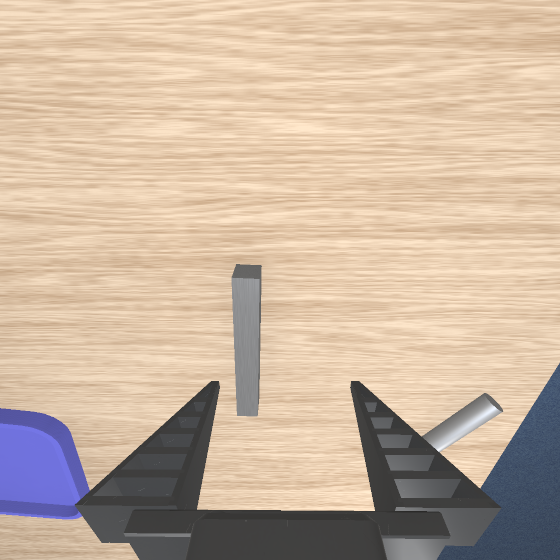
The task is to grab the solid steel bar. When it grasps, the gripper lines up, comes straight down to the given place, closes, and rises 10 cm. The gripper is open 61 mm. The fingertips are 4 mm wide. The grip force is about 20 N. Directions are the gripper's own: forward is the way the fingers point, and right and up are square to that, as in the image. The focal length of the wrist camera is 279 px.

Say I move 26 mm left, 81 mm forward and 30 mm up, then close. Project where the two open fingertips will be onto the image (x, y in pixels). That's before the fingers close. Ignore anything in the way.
(200, 256) and (291, 255)

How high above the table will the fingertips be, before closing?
10 mm

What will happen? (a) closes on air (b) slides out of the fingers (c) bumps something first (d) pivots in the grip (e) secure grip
a

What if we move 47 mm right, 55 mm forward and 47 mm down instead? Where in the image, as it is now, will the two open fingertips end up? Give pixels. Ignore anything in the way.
(307, 368) and (393, 368)

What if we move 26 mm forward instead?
(229, 345) and (340, 345)

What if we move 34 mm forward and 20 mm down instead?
(234, 362) and (335, 362)
